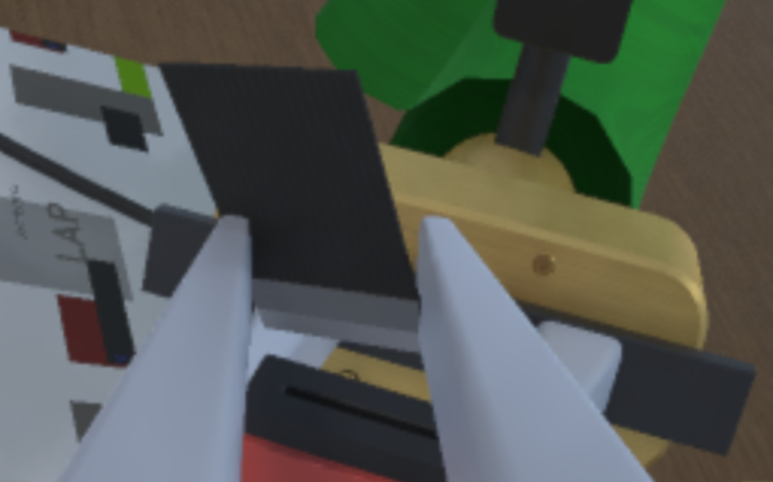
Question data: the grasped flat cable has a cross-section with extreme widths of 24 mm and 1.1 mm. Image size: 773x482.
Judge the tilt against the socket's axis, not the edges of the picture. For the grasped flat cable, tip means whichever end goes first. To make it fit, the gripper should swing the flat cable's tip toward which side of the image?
Left

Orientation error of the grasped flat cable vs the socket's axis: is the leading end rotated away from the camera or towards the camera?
Away

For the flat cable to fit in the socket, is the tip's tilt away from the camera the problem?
Yes

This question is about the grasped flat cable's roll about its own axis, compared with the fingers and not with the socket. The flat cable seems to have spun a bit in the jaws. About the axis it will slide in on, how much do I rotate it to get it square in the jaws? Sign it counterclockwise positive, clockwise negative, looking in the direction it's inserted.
23°

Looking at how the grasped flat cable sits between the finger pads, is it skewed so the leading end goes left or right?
Right

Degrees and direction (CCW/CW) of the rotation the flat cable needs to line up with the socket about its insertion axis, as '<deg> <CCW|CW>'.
4 CCW

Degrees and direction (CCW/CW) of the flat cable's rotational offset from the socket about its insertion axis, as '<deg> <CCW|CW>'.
4 CW

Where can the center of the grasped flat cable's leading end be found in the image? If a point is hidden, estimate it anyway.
(346, 337)

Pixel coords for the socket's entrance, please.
(368, 413)

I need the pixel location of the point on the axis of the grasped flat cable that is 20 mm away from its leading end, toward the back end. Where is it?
(309, 229)

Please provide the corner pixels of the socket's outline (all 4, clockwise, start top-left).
(286, 384), (455, 435), (452, 443), (282, 391)

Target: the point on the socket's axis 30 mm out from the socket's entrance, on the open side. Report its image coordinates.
(398, 236)

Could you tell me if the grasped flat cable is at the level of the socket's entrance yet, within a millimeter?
No

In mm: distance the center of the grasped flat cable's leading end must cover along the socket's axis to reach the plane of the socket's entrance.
12.9 mm

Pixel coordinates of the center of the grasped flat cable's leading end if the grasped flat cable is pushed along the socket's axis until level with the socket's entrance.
(336, 408)
